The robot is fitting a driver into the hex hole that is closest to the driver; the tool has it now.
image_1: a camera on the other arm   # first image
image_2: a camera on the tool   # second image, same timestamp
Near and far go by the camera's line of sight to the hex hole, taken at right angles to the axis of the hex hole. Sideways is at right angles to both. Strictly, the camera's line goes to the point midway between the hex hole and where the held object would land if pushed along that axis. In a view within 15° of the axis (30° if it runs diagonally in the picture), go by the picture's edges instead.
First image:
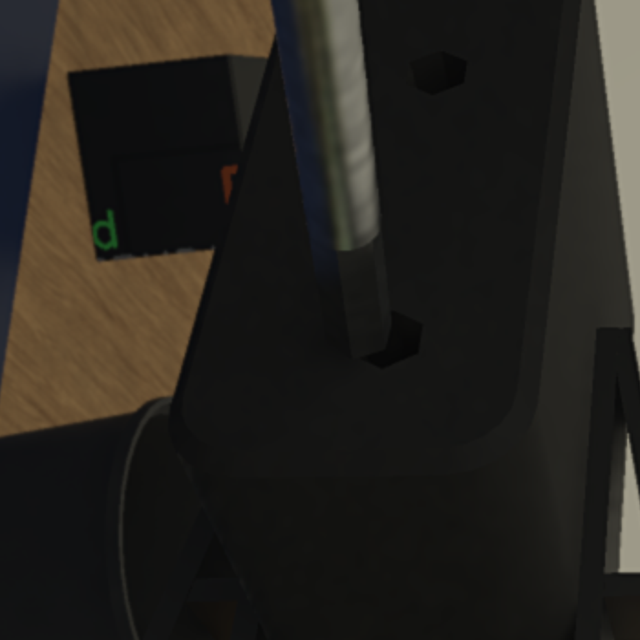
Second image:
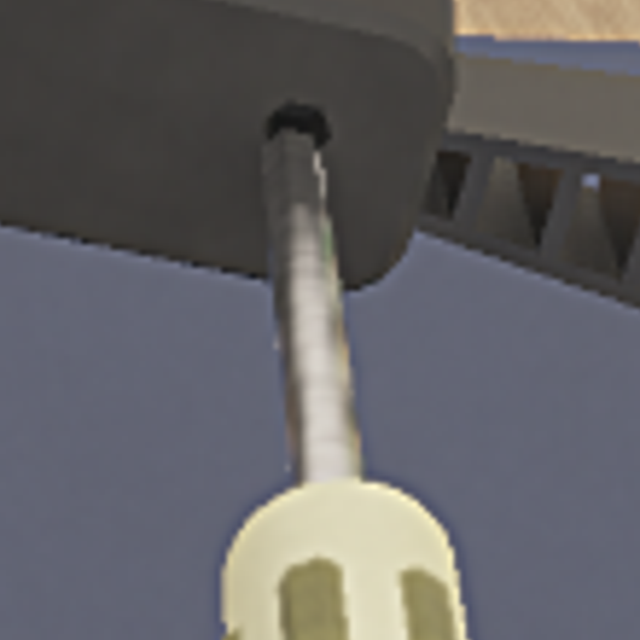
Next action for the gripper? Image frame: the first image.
Tilt the driver's rear end 6° left and 5° farther from the camera, pivoting on its tip. Roll it 4° counterclockwise, as seen from its rear end. Shift the driver 1.4 mm right and 0.6 mm closer to the camera. Then guide it straight in.
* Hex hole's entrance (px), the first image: [387, 339]
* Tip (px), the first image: [359, 335]
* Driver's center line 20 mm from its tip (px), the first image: [326, 88]
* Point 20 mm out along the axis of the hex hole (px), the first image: [308, 77]
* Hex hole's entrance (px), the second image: [297, 130]
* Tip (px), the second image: [290, 154]
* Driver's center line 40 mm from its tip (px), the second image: [332, 515]
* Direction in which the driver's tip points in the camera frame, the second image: [-0.08, -0.33, 0.94]
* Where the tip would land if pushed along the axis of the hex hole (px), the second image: [290, 151]
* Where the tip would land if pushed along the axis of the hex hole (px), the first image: [360, 339]
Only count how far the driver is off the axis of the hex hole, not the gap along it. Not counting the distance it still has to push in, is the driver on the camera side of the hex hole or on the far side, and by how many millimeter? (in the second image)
On the far side, 1.5 mm.
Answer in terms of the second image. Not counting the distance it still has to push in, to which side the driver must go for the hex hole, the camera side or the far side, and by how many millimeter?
To the camera side, 1.5 mm.
